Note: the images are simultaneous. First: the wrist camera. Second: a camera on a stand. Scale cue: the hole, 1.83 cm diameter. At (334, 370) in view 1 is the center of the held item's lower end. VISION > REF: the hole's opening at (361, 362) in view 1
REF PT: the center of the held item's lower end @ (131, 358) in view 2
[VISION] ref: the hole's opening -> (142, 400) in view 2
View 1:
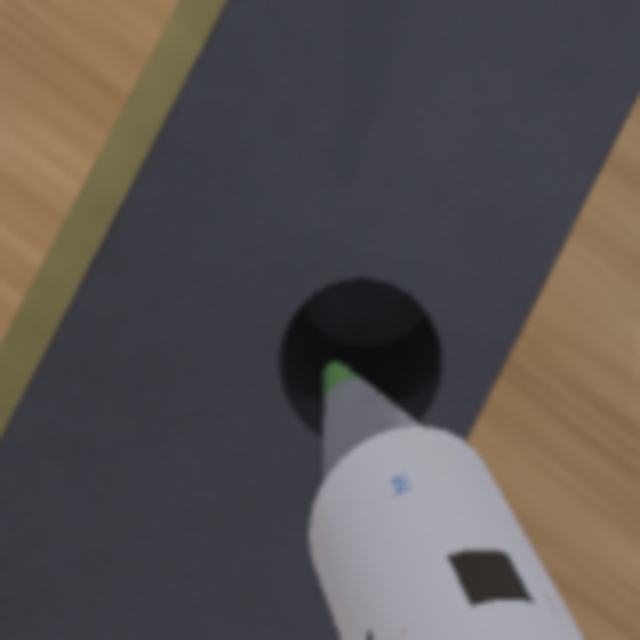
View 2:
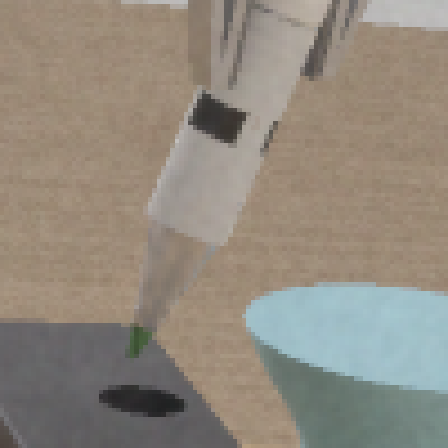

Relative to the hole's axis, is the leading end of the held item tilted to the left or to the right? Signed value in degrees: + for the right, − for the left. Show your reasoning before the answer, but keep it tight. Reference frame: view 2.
Leading end at (131, 358)
50 mm back along its center line: (225, 135)
If it were straight, that would be at (158, 122)
The difference has a component of 67.8 px to the right
At about 4.98 px/mm, that's 67.8 / 4.98 = 13.6 mm
Its rear end leans asin(13.6 / 50) = 16° that way, so its leading end points to the left
Final answer: -16

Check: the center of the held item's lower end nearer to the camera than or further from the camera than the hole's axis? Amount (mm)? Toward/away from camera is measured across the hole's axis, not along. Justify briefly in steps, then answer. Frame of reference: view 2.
View 2: leading end at (131, 358), hole at (142, 400)
View 1: leading end at (334, 370), hole at (361, 362)
Let g be the gap along the axis, d the offset away from view 2's camera, and s the offset to the right in view 2
s ≈ -3.4 mm
In view 2 it looks 8.4 mm out along the axis: 0.95 g + 0.32 d = 8.4
In view 1 it looks 1.0 mm out along the axis: 0.31 g - 0.71 d + 0.63 s = 1.0
Solving: g = 9.0 mm, d = -0.5 mm
Final answer: 0.5 mm nearer

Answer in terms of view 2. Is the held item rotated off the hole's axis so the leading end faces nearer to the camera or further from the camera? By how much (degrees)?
4° nearer
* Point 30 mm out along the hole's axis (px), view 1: (355, 466)
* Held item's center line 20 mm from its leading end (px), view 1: (378, 467)
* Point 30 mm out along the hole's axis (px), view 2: (159, 262)
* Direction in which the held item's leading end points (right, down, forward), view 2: [-0.38, 0.89, 0.25]
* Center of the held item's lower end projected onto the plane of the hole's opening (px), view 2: (126, 399)
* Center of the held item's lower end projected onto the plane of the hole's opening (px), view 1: (336, 343)

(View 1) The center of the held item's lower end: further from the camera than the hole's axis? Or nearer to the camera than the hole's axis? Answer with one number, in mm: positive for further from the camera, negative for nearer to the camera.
-1.8

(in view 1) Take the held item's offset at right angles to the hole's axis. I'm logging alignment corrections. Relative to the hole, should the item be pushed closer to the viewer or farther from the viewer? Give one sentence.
It should be pushed farther from the viewer.
